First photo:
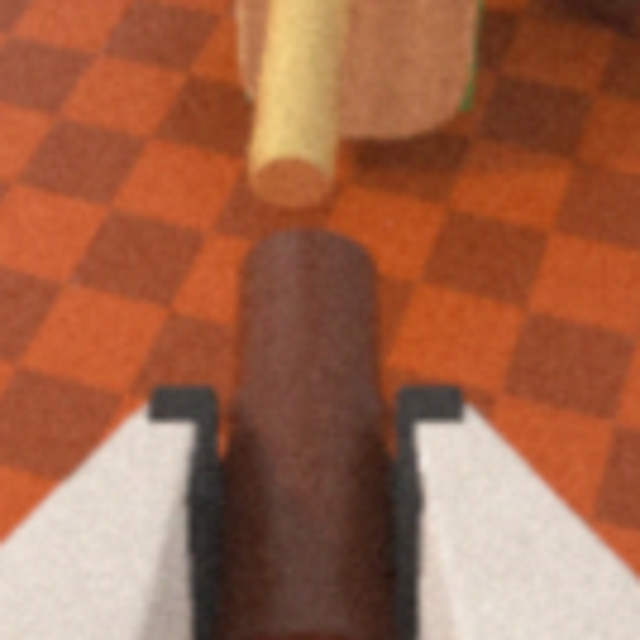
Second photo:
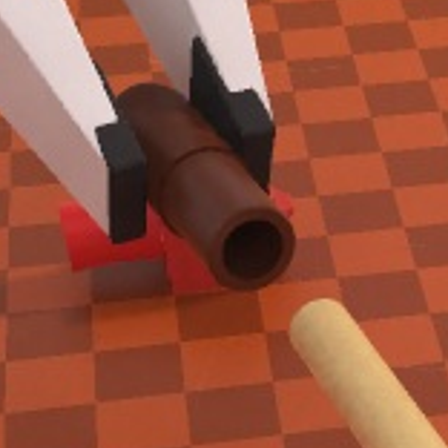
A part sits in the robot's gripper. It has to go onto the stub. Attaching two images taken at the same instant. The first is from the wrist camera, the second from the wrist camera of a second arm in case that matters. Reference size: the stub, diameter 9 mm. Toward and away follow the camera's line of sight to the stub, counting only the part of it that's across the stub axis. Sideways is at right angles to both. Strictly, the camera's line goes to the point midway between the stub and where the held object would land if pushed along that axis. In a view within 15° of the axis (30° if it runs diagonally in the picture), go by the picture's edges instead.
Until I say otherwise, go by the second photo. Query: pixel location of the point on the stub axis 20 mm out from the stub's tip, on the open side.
(267,254)

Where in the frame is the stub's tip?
(317,324)

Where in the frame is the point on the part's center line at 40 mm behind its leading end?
(152,132)

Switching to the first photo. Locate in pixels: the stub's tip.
(290,181)

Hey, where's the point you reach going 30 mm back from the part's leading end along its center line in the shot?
(306,541)

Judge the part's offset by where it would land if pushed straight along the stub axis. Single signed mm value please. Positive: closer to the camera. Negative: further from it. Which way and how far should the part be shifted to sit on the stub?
-3.8

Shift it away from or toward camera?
Away

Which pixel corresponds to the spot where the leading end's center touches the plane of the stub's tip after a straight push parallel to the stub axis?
(319,157)

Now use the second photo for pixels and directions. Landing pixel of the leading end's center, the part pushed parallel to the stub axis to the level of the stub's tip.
(293,308)

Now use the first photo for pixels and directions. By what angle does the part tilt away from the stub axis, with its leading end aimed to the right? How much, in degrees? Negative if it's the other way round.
-4

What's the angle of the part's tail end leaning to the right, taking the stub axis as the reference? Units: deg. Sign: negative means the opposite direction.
4

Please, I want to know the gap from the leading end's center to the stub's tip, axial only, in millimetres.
16.6 mm

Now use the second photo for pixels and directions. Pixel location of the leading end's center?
(252,250)

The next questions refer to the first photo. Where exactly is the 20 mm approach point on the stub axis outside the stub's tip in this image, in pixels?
(274,326)

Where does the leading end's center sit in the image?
(308,276)
